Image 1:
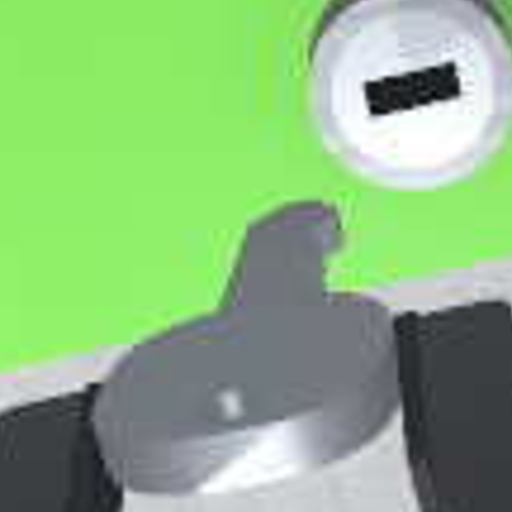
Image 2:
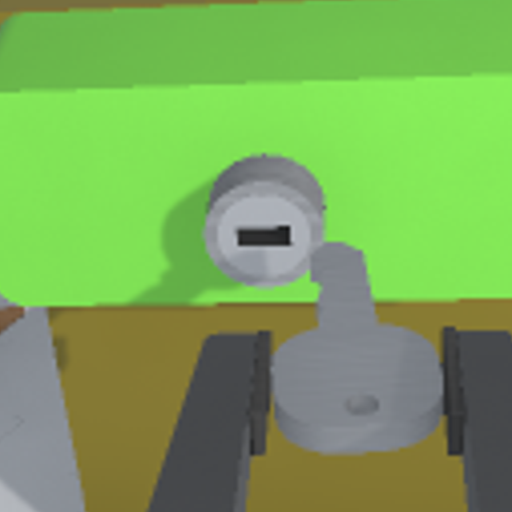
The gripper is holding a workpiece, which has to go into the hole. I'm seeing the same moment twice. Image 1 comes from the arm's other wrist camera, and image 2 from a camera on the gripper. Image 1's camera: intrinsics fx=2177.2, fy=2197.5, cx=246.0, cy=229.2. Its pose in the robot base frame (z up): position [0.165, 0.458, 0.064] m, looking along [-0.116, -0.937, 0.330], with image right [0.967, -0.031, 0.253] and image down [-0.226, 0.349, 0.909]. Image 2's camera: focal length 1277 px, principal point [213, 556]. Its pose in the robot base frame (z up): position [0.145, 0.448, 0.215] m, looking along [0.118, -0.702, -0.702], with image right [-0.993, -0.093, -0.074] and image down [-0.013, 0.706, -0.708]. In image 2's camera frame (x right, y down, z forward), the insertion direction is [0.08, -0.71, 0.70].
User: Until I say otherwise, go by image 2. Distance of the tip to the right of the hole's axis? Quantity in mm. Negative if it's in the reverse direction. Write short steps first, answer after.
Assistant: Tip at [332, 251], hole at [263, 236]
Gap along the axis ≈ 11.7 mm
Pushed straight in, it lands at [334, 206]
Its miss has a component of 68.1 px to the right
Scale that way ≈ 6.96 px/mm
Offset = 68.1 / 6.96 = 9.8 mm
=> 9.8
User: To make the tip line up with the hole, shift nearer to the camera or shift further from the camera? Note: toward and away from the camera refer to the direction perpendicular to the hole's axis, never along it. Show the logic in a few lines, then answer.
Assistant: Image 2: tip at [332, 251], hole at [263, 236]
Image 1: tip at [304, 217], hole at [412, 89]
Let g be the gap along the axis, d the offset away from image 2's camera, and s the offset to the right in image 2
s ≈ 9.8 mm
In image 2 it looks 1.0 mm out along the axis: 0.52 g + 0.86 d - 0.04 s = 1.0
In image 1 it looks 9.0 mm out along the axis: 0.29 g - 0.96 d + 0.04 s = 9.0
Solving: g = 11.7 mm, d = -5.4 mm
=> Further
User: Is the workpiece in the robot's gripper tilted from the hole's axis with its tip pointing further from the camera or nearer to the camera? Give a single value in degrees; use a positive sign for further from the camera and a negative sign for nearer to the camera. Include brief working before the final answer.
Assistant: Tip at [332, 251]
30 mm back along its center line: [355, 384]
If it were straight, that would be at [328, 386]
The difference has a component of 2.9 px nearer to the camera
At about 6.76 px/mm, that's 2.9 / 6.76 = 0.4 mm
Its tail end leans asin(0.4 / 30) = 1° that way, so its tip points further from the camera
=> 1
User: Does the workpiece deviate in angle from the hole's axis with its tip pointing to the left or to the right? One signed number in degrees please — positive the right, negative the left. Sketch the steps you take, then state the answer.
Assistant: Tip at [332, 251]
30 mm back along its center line: [355, 384]
If it were straight, that would be at [328, 386]
The difference has a component of 26.7 px to the right
At about 8.43 px/mm, that's 26.7 / 8.43 = 3.2 mm
Its tail end leans asin(3.2 / 30) = 6° that way, so its tip points to the left
=> -6
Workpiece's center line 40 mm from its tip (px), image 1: [228, 458]
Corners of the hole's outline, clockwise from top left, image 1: [361, 83], [454, 60], [463, 96], [370, 118]
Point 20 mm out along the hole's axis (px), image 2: [255, 315]
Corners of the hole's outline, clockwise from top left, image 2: [236, 227], [290, 226], [291, 245], [237, 246]
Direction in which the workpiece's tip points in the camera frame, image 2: [-0.02, -0.70, 0.71]
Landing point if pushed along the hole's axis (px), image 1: [306, 168]
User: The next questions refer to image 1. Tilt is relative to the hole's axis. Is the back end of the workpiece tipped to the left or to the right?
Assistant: left
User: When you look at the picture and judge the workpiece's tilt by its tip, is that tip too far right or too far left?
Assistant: The tip is too far right.
